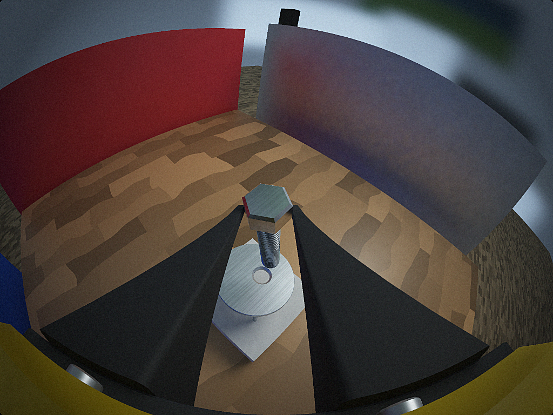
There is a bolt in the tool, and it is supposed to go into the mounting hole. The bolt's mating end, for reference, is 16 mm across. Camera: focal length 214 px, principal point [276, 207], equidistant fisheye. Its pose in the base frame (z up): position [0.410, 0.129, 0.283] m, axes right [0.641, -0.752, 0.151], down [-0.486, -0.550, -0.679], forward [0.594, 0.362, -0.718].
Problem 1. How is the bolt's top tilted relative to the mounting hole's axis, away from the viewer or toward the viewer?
toward
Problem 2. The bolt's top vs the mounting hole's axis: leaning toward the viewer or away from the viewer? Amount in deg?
toward, 8°
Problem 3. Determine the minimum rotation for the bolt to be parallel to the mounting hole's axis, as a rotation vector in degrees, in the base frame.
[2, 11, 0]
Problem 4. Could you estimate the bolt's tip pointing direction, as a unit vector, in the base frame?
[0.18, -0.04, -0.98]
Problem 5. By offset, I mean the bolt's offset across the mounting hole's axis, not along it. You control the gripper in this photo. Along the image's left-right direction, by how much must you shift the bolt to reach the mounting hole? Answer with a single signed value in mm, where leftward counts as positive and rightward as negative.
+4.5 mm
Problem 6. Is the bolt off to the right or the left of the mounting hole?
It's off to the right.
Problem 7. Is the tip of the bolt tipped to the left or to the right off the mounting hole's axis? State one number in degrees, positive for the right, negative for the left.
+7
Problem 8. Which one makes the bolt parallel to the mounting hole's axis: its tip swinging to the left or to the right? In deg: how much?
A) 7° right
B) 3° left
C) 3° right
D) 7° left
D
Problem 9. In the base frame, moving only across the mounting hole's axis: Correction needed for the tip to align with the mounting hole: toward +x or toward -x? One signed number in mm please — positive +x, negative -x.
-1.2
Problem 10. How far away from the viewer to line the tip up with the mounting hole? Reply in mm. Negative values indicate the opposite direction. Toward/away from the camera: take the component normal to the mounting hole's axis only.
+1.2
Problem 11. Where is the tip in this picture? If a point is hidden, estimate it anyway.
[270, 260]
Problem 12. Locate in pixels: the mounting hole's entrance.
[261, 275]
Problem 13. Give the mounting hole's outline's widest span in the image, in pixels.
16 px
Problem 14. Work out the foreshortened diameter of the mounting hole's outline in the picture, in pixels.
14 px
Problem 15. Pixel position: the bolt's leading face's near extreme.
[268, 268]
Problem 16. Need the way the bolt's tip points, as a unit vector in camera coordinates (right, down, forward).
[0.00, 0.60, 0.80]
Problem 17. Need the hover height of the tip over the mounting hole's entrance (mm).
35.6 mm
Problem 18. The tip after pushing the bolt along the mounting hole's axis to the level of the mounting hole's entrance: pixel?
[265, 277]
